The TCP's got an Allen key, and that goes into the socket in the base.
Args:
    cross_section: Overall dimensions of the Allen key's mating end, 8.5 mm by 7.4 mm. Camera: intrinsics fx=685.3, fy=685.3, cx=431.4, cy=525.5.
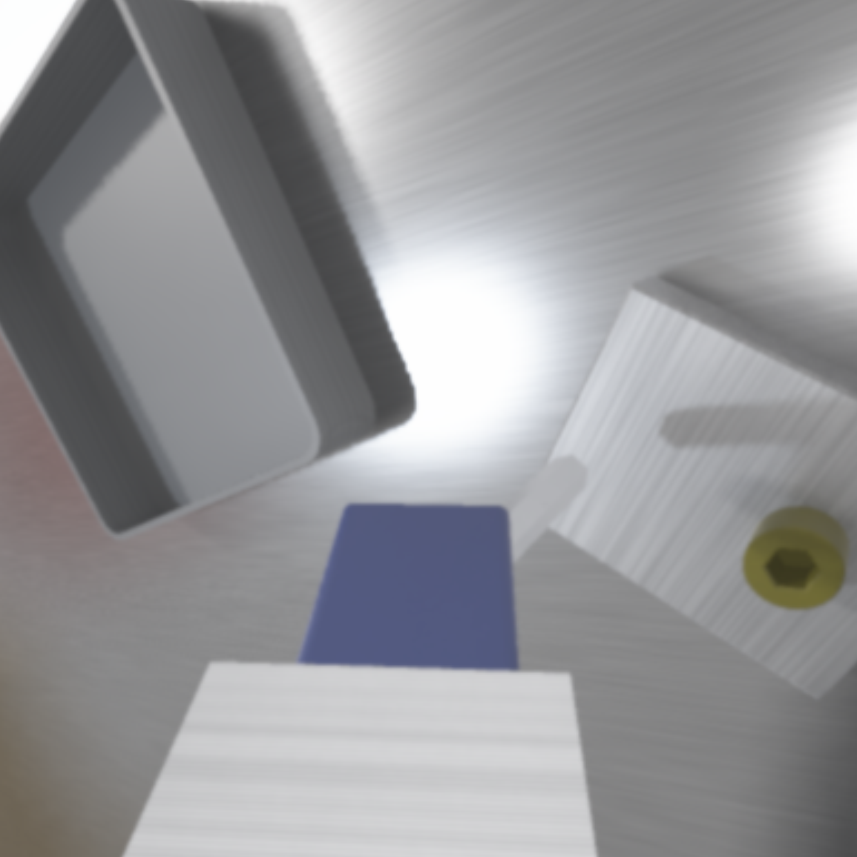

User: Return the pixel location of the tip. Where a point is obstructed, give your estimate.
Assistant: (570,471)
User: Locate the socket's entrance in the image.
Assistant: (791,570)
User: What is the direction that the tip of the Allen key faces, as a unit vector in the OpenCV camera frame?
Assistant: [0.56, -0.47, 0.68]
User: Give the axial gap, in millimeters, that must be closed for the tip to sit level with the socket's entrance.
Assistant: 10.0 mm
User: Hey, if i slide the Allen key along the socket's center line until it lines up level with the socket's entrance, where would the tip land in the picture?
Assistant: (588,456)
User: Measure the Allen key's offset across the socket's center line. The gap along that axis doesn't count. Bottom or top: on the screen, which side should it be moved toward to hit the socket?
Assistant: bottom
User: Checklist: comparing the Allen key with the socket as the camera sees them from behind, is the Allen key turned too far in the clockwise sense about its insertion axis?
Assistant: No
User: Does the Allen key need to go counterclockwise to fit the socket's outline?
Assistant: No
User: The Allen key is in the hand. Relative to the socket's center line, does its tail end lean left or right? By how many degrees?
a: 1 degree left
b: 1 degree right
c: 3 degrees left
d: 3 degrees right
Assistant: c
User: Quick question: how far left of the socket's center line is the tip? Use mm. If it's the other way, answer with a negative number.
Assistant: +41.9
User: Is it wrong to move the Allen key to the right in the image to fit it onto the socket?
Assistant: No
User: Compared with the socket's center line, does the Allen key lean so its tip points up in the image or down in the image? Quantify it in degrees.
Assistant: 7 degrees up
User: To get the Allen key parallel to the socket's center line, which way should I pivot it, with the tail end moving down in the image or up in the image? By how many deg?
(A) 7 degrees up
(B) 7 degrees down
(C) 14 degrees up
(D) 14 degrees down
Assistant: A
